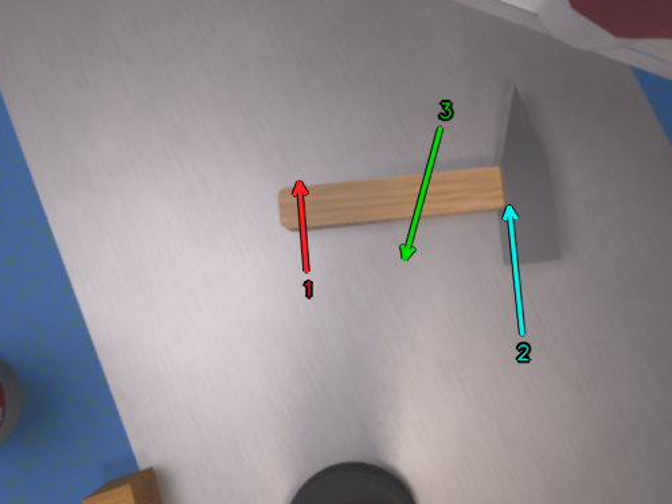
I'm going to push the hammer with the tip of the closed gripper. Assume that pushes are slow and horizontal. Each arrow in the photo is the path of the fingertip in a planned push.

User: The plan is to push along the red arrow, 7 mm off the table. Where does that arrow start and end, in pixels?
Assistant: From [306, 270] to [299, 183]

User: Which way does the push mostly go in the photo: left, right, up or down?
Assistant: up

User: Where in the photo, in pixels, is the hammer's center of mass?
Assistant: [512, 193]

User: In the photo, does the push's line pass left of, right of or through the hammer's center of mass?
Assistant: Left of it

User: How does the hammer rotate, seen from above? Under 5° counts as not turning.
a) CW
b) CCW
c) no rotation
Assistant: a
